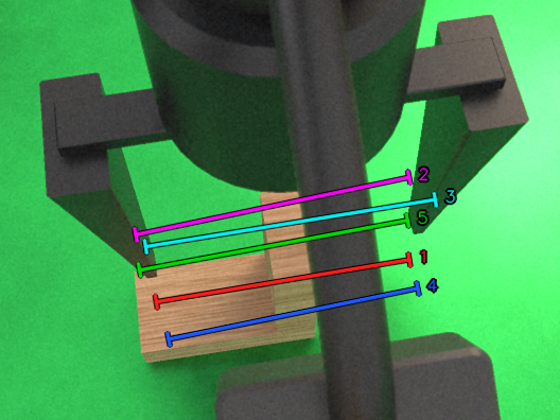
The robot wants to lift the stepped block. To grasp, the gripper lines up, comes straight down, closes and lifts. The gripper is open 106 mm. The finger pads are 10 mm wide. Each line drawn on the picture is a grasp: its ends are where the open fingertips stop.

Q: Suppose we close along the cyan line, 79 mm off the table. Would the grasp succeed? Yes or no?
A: No
